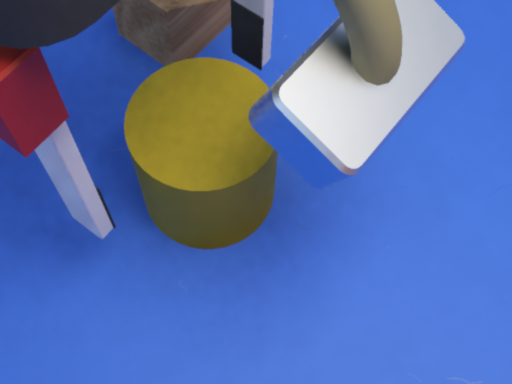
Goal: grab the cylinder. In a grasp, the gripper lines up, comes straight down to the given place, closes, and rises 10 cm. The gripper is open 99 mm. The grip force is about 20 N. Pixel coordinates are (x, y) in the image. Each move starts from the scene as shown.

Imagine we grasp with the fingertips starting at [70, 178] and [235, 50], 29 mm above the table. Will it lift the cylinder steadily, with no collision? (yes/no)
no

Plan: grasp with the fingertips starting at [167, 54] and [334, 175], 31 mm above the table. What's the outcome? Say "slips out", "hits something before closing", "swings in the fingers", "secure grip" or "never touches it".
slips out

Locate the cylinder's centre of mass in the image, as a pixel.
[206, 158]

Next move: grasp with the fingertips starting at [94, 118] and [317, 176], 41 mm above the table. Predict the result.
It's held firmly, and lifts cleanly.

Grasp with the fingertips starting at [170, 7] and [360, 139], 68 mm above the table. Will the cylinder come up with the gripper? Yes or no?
No

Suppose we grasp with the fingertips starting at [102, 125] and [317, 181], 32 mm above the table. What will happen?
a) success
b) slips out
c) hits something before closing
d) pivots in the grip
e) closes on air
a
